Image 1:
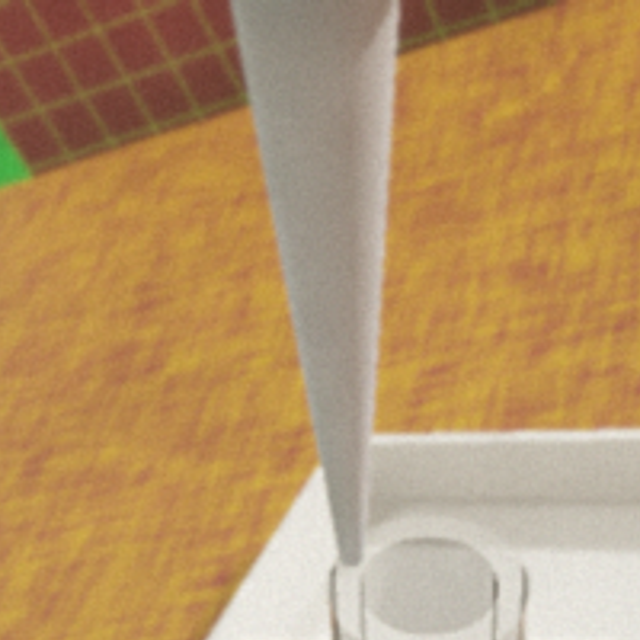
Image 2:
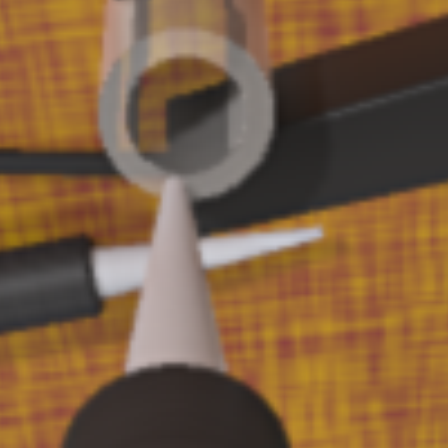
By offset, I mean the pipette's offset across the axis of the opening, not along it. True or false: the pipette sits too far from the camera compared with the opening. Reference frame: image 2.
True
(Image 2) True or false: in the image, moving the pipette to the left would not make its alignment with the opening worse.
False
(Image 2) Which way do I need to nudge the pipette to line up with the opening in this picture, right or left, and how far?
Right, 0.8 mm
